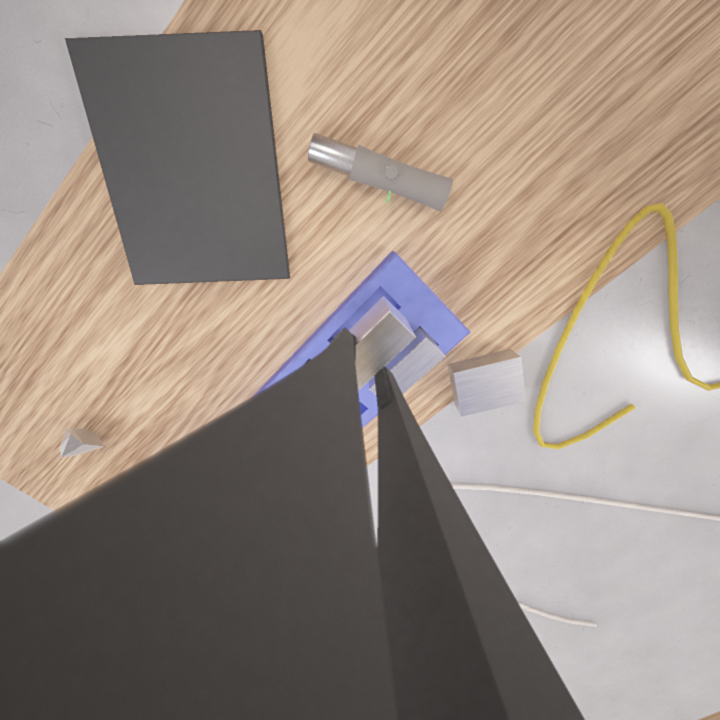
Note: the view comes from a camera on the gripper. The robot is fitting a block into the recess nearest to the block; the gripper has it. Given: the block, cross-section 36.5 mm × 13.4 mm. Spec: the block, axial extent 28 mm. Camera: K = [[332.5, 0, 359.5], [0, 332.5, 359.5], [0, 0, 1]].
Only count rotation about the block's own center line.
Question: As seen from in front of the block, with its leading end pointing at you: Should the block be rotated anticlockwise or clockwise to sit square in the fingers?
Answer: anticlockwise
